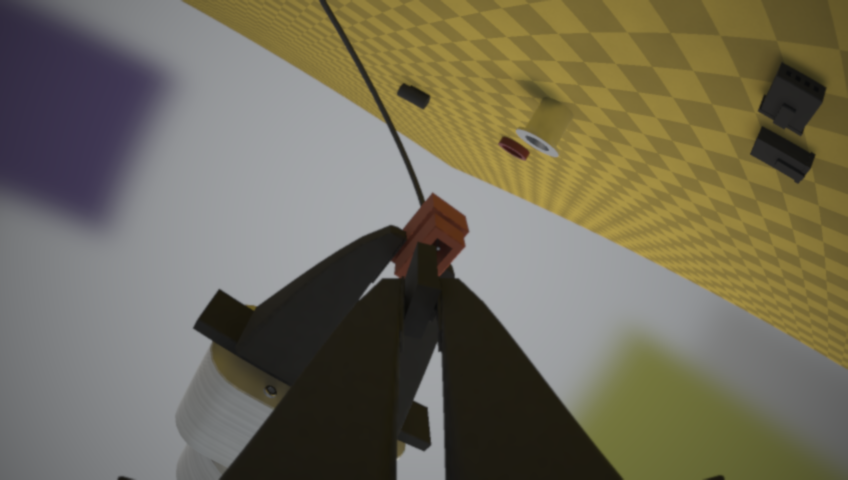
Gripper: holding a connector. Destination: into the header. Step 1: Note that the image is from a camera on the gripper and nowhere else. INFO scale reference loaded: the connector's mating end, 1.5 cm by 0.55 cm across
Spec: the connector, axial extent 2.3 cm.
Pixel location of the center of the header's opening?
[429, 261]

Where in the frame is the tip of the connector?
[419, 264]

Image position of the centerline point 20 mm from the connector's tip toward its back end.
[419, 306]

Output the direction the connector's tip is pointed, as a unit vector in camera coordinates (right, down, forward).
[-0.01, -0.48, 0.88]

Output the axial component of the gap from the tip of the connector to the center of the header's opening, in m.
0.0072 m

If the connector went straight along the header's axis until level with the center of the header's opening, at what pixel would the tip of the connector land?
[419, 253]

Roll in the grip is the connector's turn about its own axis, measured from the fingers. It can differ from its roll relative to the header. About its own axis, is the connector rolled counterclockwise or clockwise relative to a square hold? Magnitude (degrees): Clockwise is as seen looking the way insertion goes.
clockwise, 17 degrees

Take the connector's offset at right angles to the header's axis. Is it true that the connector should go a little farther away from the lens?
Yes

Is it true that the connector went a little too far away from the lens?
No

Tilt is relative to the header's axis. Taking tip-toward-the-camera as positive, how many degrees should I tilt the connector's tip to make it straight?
-3 degrees

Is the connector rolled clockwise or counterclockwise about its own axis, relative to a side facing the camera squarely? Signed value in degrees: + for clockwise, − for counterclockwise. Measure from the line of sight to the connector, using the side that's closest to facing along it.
17

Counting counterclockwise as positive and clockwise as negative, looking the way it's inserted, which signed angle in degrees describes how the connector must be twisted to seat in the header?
-20°

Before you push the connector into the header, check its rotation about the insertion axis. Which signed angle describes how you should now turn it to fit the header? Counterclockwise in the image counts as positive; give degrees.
-20°
